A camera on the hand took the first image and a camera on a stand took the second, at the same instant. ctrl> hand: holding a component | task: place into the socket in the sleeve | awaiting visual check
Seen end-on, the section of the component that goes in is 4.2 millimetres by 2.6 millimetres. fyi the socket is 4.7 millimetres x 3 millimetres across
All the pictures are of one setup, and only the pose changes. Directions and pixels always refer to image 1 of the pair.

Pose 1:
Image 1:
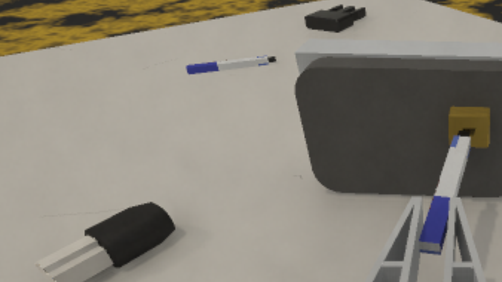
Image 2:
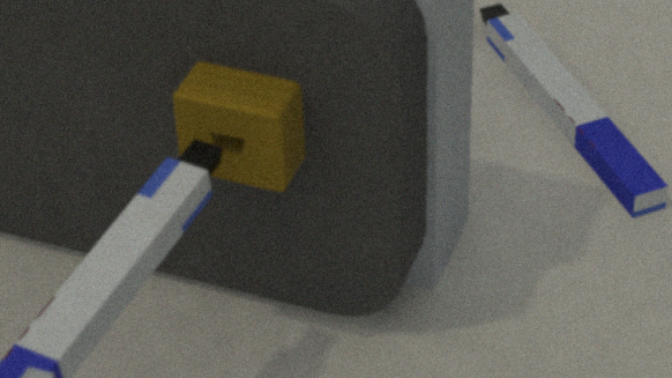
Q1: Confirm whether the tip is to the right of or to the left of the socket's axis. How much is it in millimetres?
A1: Left, 1 mm
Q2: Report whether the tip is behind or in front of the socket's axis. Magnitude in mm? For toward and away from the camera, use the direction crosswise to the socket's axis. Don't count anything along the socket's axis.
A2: 0 mm
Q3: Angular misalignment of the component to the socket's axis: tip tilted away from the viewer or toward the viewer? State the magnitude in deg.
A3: Toward, 6°
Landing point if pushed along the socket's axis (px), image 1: (465, 130)
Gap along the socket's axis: 2 mm

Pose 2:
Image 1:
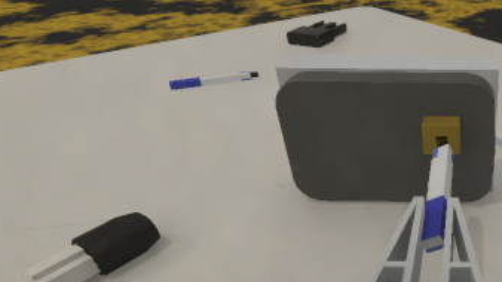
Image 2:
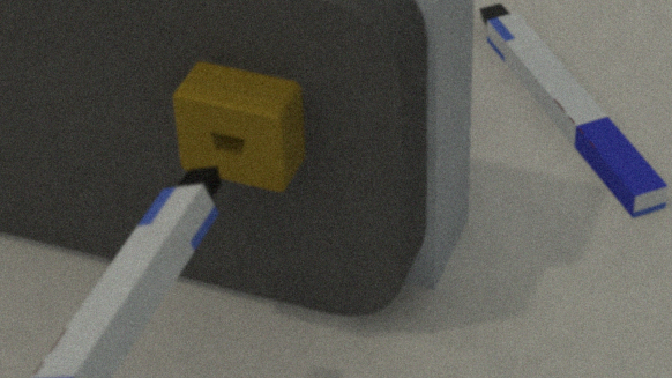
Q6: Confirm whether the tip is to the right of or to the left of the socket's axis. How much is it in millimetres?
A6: Right, 1 mm
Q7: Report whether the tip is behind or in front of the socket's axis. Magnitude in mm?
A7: In front, 3 mm
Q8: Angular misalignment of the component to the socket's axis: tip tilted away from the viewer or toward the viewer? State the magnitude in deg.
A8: 0°
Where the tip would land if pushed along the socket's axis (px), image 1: (445, 133)
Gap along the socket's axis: 9 mm

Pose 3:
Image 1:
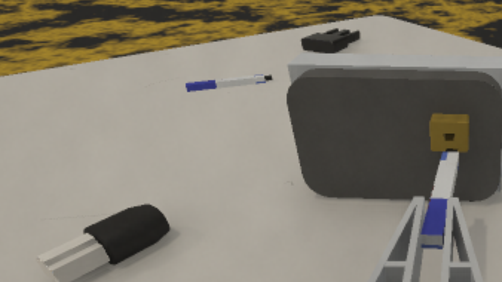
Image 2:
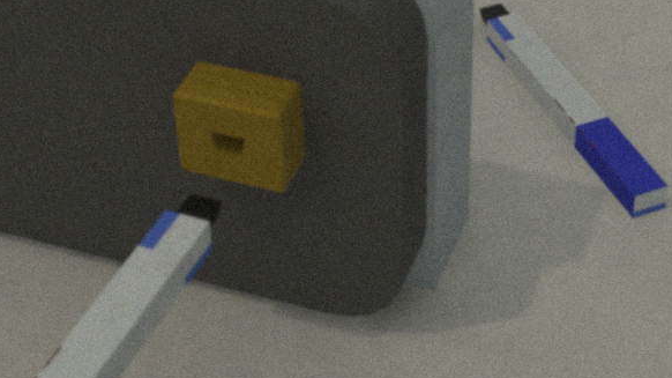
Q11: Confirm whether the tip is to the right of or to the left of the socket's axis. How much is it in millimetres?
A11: Right, 2 mm
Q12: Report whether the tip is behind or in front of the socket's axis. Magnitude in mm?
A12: Behind, 1 mm
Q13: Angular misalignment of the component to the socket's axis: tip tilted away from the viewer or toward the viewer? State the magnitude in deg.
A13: Away, 2°
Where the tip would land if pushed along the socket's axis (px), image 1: (453, 139)
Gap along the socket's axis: 10 mm

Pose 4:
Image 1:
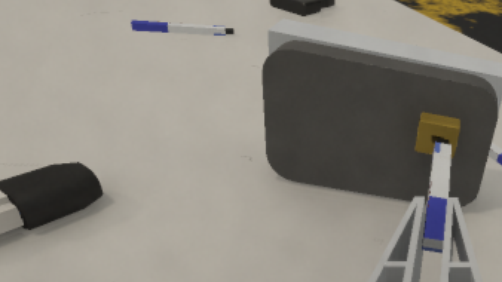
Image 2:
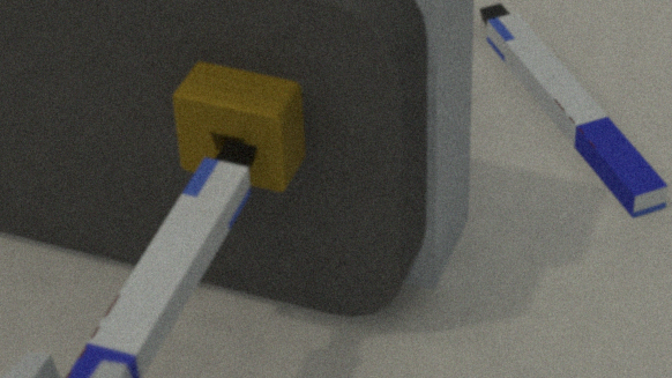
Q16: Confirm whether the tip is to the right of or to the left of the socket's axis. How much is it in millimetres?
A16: Right, 2 mm
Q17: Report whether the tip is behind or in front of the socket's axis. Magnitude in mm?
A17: 0 mm
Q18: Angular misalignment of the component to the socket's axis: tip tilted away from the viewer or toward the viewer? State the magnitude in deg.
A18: Toward, 2°
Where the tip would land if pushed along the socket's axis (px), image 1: (443, 141)
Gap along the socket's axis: 0 mm
